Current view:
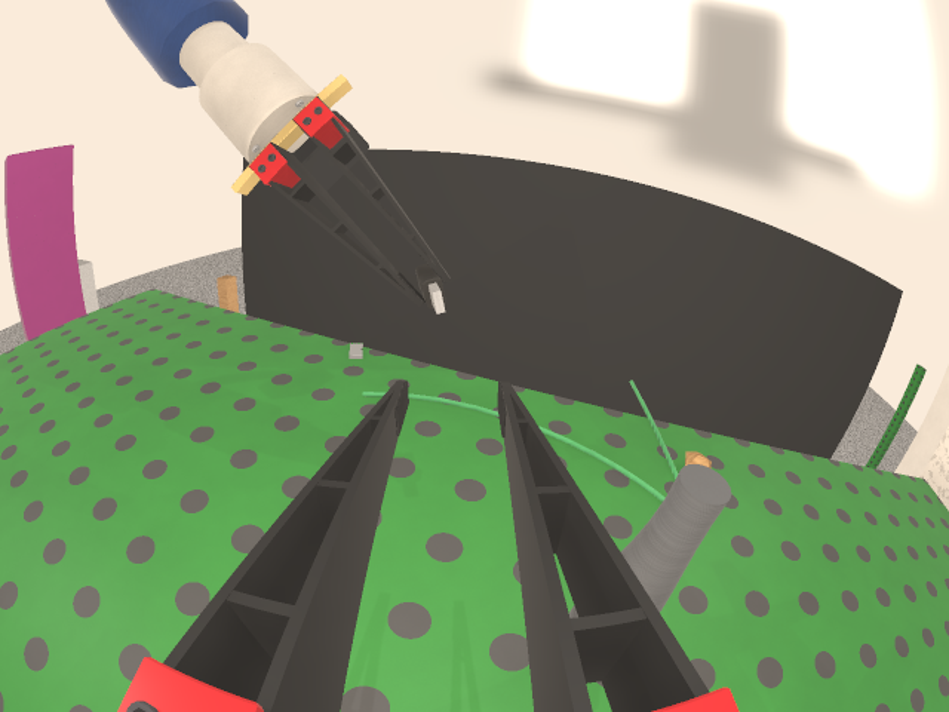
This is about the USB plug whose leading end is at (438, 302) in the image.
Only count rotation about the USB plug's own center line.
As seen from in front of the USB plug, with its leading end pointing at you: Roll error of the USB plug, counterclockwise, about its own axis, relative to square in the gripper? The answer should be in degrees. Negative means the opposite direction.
-29.4
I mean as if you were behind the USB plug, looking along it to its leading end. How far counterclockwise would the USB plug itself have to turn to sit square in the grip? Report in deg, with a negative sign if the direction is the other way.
-29.4
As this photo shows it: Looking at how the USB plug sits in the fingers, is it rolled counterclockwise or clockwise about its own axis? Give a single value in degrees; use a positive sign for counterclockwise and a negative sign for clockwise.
-29.4
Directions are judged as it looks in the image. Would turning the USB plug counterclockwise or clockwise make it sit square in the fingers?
counterclockwise
